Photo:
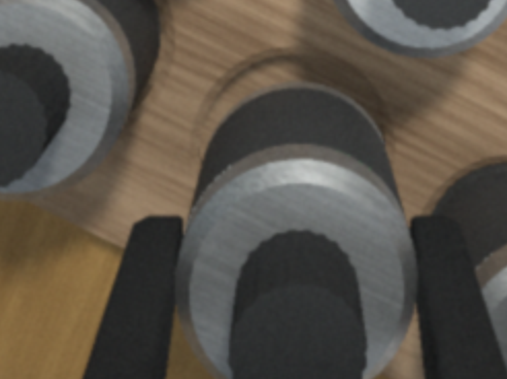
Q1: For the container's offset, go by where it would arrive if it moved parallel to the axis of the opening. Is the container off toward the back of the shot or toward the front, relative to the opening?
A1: Toward the front
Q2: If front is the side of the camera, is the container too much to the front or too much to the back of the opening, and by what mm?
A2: Too much to the front, 0.9 mm.
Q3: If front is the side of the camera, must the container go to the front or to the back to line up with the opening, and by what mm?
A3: To the back, 0.9 mm.
